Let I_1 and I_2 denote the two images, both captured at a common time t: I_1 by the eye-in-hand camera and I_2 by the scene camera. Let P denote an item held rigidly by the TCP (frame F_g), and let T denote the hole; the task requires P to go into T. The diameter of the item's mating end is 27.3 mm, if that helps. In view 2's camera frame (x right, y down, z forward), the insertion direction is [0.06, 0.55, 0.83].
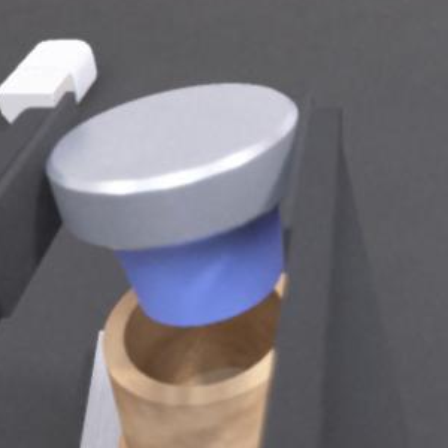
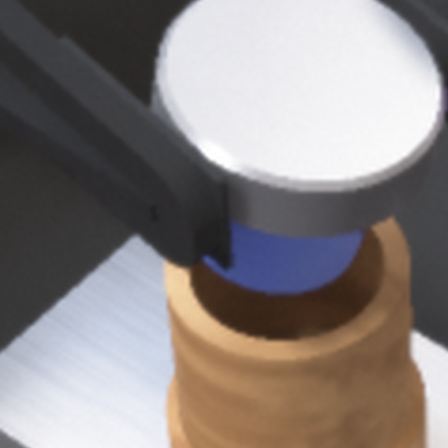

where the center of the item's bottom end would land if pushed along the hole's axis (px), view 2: [276, 275]
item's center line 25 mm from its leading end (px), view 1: [178, 145]
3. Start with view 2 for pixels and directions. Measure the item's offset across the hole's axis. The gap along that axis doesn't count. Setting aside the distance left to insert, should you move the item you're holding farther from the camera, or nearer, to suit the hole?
Farther
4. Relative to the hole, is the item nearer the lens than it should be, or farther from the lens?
Nearer
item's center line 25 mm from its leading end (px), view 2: [299, 94]
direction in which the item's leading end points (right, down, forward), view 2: [-0.12, 0.52, 0.84]
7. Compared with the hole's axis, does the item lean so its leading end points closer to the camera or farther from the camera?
farther
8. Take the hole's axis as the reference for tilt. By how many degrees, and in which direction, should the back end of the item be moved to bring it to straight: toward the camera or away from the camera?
2°, away from the camera
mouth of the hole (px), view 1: [205, 321]
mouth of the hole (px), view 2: [286, 266]
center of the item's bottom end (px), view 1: [212, 279]
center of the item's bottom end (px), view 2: [272, 226]
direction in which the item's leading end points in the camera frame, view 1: [0.13, 0.92, 0.36]
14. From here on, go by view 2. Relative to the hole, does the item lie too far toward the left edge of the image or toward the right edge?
It lies too far toward the left edge.
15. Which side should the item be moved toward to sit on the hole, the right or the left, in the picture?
right
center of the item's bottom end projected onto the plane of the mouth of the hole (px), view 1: [218, 320]
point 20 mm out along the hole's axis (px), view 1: [192, 231]
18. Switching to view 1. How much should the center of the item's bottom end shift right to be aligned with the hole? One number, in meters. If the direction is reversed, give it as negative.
-0.0021
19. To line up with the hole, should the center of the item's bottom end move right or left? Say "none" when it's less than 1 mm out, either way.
left
